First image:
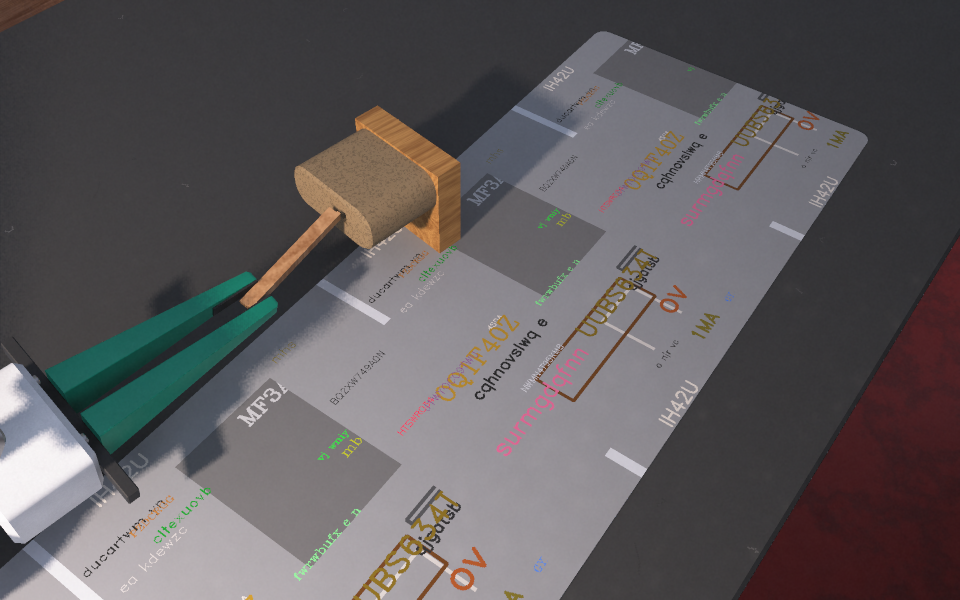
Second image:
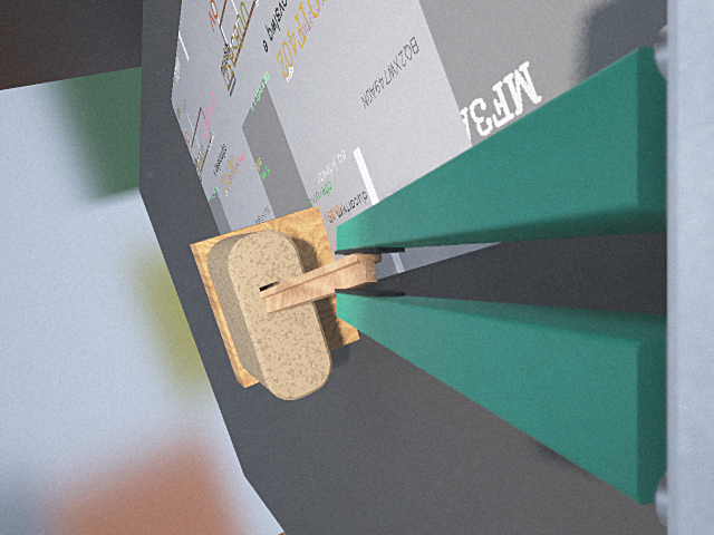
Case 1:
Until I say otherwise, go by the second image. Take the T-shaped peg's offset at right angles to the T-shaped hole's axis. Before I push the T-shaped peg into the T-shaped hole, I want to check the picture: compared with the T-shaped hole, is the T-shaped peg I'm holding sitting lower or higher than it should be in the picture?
lower
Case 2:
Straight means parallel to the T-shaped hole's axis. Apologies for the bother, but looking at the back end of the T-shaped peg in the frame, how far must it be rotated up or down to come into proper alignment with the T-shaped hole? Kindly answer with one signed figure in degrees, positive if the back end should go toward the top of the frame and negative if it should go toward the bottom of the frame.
-13°
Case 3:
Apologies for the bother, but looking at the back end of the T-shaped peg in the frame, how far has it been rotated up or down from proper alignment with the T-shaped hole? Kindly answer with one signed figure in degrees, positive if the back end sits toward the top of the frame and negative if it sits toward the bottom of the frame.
+13°
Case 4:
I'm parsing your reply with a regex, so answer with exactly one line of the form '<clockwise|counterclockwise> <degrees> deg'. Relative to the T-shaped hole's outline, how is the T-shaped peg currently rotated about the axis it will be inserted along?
clockwise 19 deg
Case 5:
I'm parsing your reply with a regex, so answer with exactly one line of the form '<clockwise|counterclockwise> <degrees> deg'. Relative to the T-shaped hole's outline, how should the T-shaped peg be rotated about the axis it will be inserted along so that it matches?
counterclockwise 19 deg
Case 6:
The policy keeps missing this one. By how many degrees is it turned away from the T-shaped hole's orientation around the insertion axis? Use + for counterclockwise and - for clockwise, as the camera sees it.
-19°
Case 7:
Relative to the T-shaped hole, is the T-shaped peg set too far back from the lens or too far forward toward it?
Too far forward toward the lens, 1 mm.
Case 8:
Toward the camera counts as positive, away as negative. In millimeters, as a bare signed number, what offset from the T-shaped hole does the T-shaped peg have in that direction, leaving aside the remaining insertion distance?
1
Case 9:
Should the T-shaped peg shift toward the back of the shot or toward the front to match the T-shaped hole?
Toward the back
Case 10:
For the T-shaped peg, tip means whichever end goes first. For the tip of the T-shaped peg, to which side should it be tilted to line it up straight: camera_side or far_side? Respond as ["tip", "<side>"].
["tip", "far_side"]
